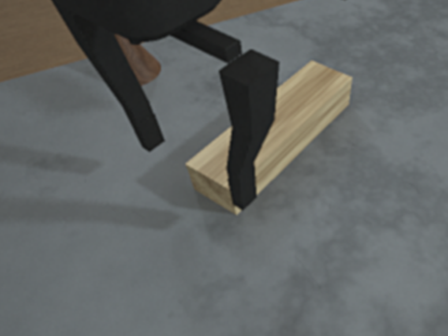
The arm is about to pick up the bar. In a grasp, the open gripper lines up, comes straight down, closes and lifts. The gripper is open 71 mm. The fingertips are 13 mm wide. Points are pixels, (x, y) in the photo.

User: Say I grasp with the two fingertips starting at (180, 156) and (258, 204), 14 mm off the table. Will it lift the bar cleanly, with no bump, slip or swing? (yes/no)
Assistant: yes
